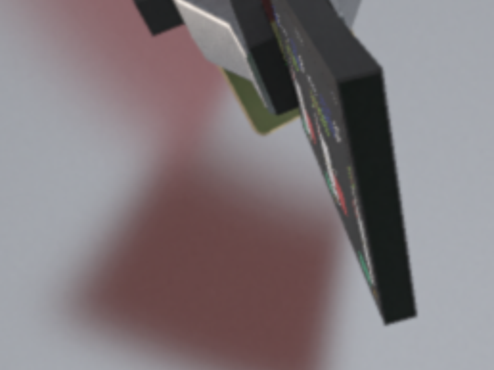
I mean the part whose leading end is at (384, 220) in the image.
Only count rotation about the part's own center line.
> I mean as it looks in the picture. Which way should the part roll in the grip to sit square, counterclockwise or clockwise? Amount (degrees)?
counterclockwise, 7.4 degrees
